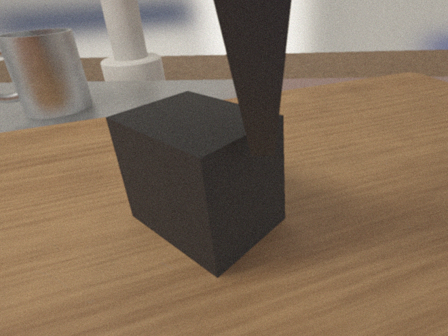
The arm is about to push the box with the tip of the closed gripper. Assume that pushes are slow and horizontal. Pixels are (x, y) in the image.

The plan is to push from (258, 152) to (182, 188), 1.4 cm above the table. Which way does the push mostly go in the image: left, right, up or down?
left

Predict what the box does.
It slides, and turns counterclockwise by about 40° (seen from above).
